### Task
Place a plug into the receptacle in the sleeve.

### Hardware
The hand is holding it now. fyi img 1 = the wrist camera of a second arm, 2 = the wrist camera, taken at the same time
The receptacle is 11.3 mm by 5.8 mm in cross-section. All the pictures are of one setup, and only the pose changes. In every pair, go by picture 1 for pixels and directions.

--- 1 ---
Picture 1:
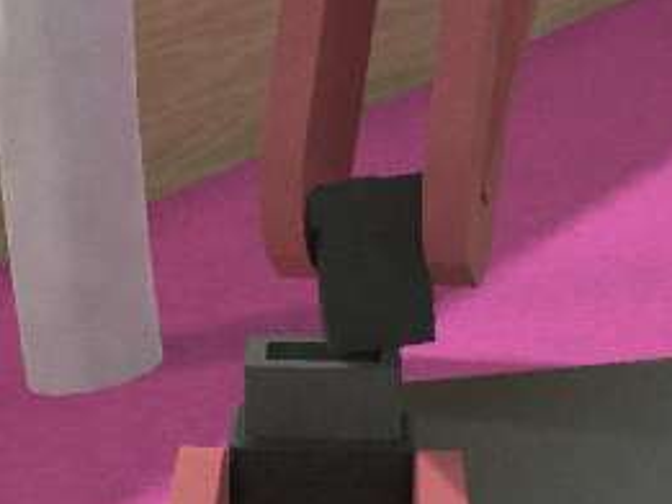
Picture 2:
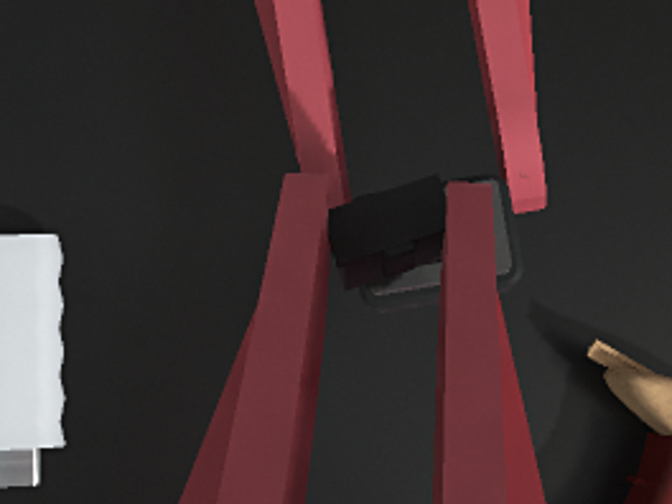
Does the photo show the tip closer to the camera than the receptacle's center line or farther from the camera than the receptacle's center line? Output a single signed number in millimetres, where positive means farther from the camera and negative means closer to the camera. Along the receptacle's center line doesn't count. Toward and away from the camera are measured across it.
1.1
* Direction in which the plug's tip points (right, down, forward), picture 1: [0.06, 0.87, 0.49]

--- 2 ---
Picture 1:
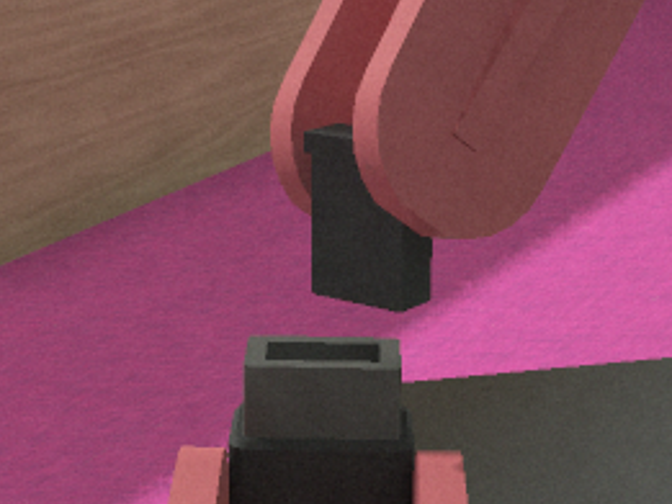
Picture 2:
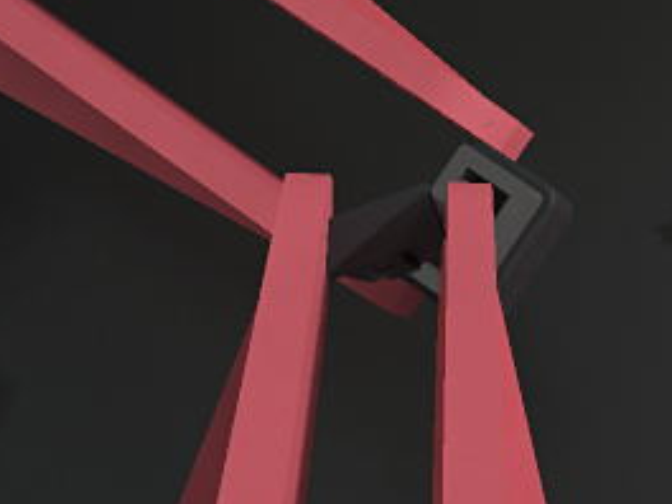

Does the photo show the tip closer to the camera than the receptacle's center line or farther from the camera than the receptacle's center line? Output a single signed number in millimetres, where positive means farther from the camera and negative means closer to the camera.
-2.0
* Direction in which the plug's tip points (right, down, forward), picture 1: [-0.01, 0.93, 0.36]

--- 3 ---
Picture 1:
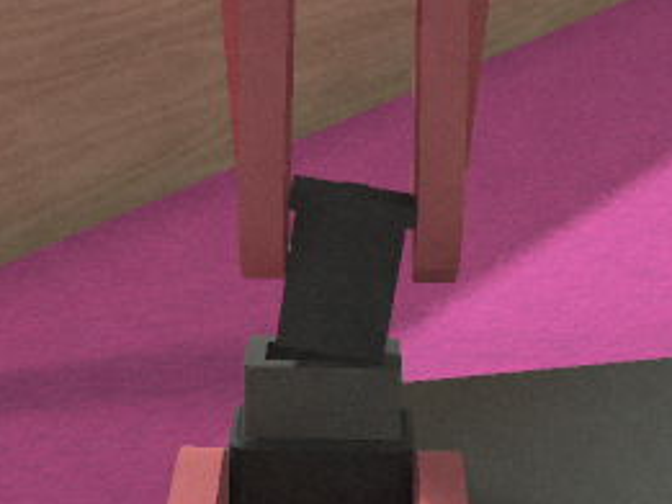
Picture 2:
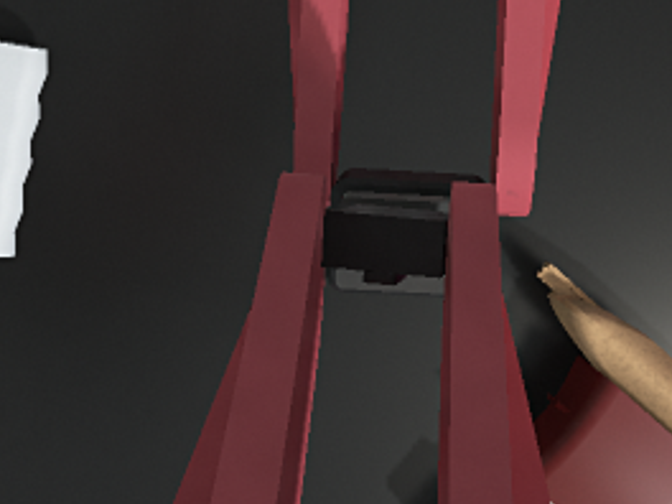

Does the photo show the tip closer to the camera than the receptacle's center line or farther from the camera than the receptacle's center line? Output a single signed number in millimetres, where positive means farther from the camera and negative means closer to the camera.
-1.6
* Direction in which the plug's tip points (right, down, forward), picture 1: [-0.16, 0.91, 0.37]

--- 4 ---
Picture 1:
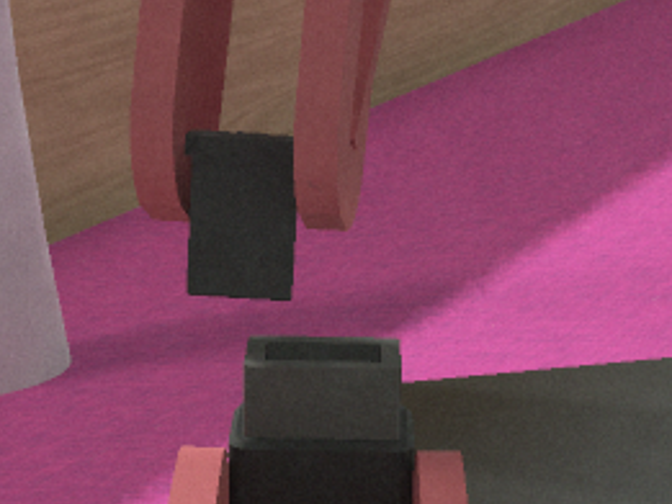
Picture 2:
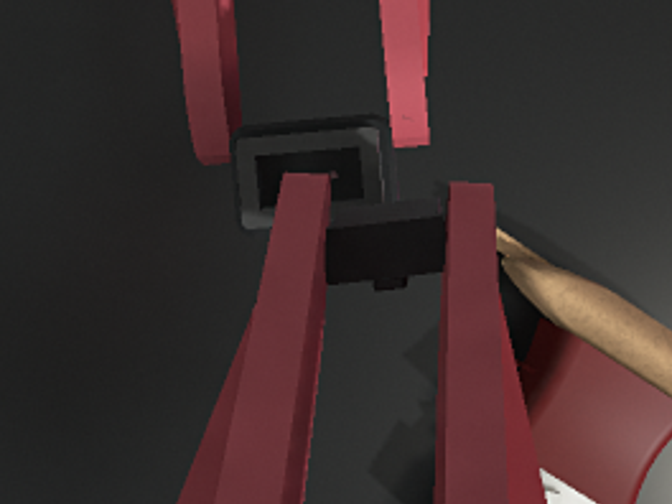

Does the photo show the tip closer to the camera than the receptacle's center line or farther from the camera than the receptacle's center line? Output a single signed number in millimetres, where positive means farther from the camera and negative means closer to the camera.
6.0
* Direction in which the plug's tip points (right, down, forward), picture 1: [-0.07, 0.96, 0.27]
